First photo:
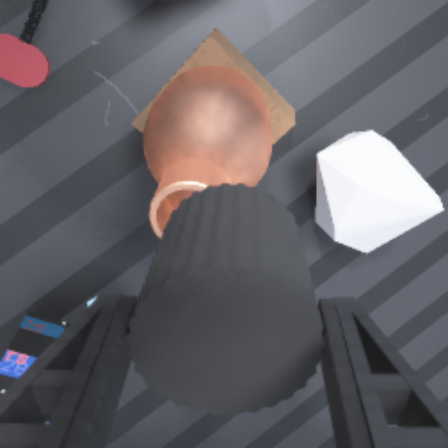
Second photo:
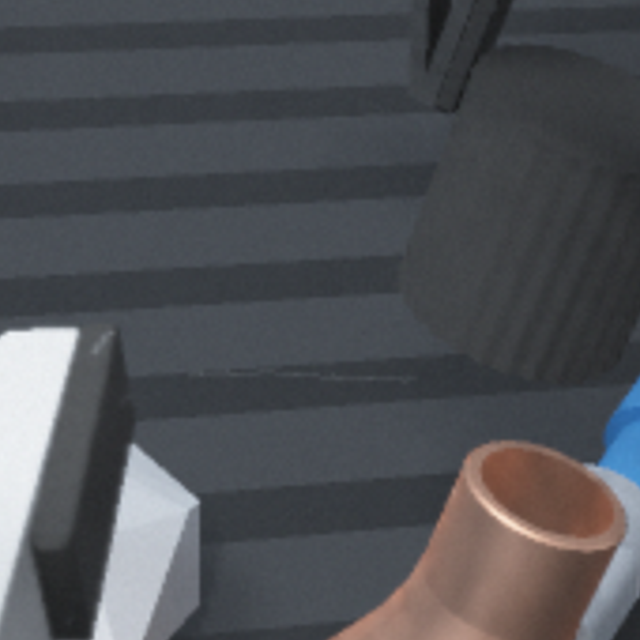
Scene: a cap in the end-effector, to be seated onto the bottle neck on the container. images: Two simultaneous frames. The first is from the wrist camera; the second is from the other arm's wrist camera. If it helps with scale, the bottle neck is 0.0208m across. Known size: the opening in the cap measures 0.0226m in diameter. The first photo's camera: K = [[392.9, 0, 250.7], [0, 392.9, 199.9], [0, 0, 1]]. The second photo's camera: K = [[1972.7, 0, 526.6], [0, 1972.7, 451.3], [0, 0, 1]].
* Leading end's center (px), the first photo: (232, 245)
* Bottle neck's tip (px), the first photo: (190, 219)
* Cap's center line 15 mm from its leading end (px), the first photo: (229, 296)
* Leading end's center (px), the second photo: (510, 310)
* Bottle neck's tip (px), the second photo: (548, 491)
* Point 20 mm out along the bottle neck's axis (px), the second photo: (613, 352)
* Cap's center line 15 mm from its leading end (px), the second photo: (558, 195)
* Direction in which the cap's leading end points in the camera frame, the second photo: [-0.34, 0.77, 0.54]
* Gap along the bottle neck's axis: 22.6 mm
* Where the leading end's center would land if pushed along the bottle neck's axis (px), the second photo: (439, 474)
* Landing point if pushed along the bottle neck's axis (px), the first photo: (235, 190)
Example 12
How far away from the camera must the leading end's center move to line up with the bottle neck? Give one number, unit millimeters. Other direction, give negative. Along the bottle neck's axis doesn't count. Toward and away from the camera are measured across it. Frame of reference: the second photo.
6.6
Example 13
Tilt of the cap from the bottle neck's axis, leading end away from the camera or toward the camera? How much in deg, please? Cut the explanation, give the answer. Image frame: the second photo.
3.6 degrees away
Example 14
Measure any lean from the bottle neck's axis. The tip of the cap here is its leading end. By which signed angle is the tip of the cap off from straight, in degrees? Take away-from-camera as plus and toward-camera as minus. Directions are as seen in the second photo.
+3.6°
